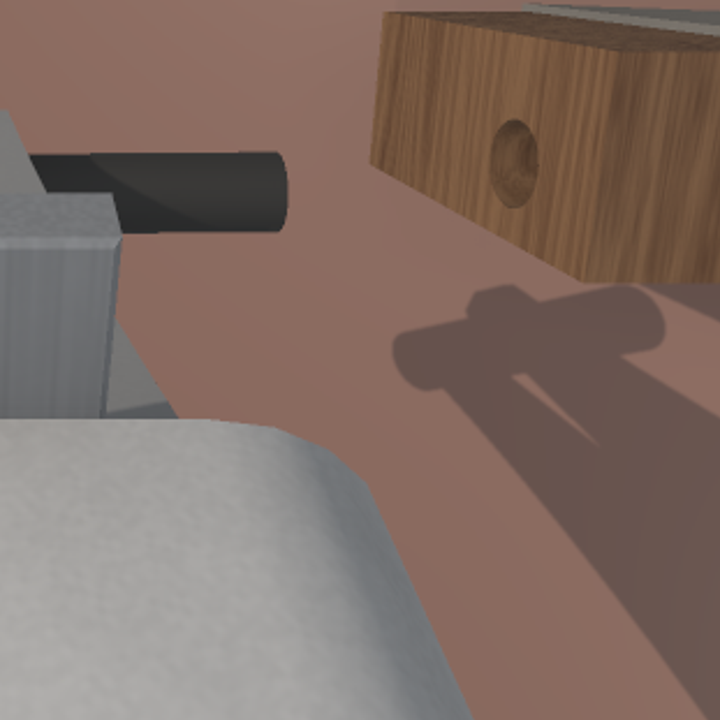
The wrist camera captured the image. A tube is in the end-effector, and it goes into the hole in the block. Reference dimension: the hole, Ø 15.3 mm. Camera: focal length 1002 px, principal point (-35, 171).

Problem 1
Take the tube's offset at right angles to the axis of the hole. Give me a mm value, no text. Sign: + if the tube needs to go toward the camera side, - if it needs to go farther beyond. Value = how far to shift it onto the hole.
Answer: -10
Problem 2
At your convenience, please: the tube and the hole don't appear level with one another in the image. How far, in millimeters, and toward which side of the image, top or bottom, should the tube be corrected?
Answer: Toward the top, 5 mm
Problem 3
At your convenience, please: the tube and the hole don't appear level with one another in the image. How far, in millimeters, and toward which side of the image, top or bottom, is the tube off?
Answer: Toward the bottom, 5 mm
